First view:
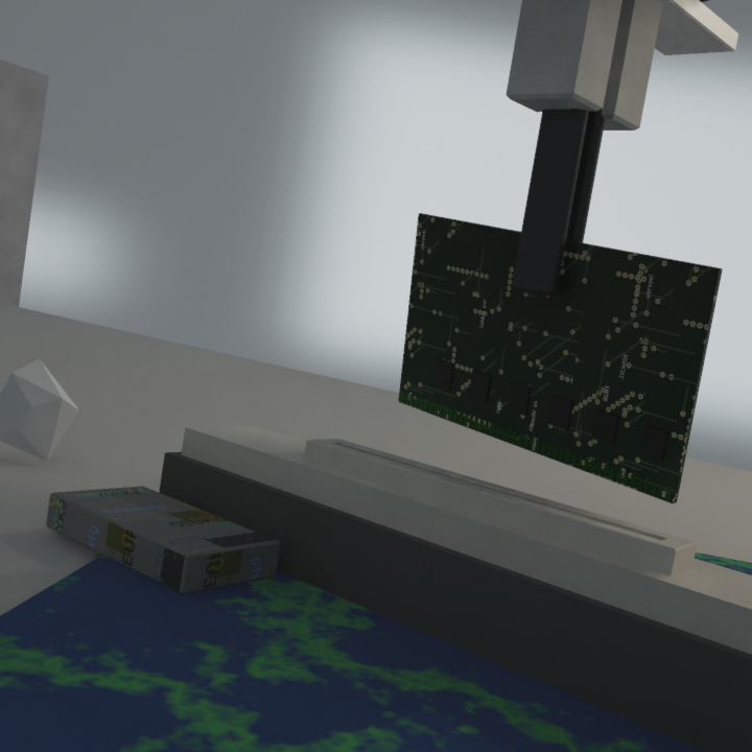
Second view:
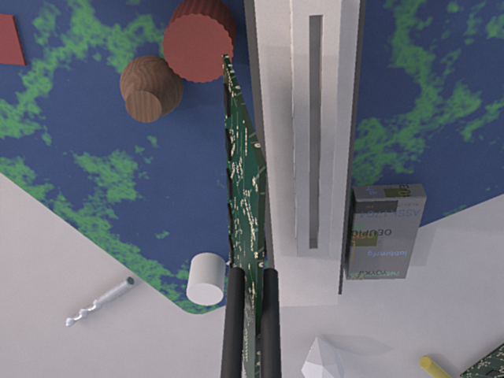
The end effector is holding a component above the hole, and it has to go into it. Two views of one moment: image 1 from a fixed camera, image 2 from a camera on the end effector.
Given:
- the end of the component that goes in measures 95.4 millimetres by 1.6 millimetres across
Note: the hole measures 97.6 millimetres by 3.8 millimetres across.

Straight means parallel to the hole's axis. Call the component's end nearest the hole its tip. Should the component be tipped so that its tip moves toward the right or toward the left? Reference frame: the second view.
Its tip should move toward the right.
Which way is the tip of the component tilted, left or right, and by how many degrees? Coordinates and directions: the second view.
Left, 10.6 degrees
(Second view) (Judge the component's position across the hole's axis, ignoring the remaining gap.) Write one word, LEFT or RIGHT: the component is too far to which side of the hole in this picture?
LEFT
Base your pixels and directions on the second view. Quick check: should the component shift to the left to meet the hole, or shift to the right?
It should shift to the right.
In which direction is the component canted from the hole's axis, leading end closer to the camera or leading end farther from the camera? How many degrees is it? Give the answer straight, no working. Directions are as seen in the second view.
farther, 3.9 degrees
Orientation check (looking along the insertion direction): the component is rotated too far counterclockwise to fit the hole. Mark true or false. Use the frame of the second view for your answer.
False
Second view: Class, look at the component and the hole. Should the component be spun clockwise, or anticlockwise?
anticlockwise
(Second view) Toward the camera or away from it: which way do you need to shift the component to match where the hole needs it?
Toward
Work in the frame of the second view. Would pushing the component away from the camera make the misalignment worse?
Yes
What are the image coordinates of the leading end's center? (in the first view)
(521, 446)
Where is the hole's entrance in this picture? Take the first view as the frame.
(480, 485)
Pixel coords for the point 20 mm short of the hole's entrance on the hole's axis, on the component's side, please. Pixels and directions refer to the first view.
(493, 408)
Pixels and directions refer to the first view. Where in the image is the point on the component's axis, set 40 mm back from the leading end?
(541, 310)
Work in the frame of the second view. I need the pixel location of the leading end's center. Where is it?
(229, 187)
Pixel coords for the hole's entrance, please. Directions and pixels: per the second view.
(314, 156)
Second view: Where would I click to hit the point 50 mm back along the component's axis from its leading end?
(251, 298)
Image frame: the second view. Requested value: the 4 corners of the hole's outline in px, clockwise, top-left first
(309, 17), (323, 16), (318, 248), (309, 248)
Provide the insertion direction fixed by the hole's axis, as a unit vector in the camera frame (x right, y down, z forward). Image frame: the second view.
[0.02, -0.65, 0.76]
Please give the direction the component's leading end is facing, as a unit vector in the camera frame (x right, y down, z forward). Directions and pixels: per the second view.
[-0.16, -0.58, 0.80]
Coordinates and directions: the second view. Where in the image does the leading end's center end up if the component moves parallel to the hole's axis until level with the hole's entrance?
(230, 174)
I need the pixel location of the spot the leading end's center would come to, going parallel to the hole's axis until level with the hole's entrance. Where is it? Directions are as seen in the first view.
(516, 473)
